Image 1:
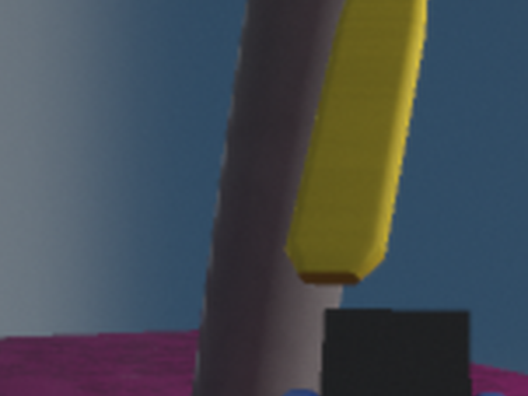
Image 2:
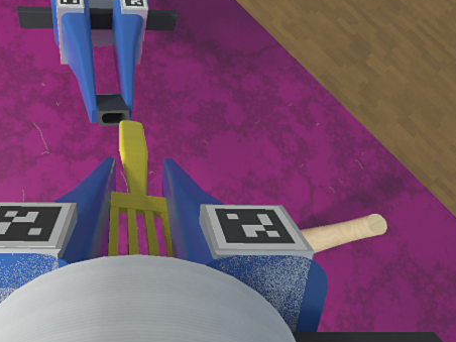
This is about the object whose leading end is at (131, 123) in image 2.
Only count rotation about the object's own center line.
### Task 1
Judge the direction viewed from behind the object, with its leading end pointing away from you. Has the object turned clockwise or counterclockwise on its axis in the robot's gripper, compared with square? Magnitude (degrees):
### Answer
Clockwise, 8 degrees

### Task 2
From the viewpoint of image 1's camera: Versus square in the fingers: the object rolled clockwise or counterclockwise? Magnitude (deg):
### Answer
Counterclockwise, 8 degrees

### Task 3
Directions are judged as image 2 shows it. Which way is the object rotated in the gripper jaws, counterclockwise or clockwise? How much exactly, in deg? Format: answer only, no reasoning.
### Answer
Clockwise, 8 degrees

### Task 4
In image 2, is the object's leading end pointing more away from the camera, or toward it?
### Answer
Away
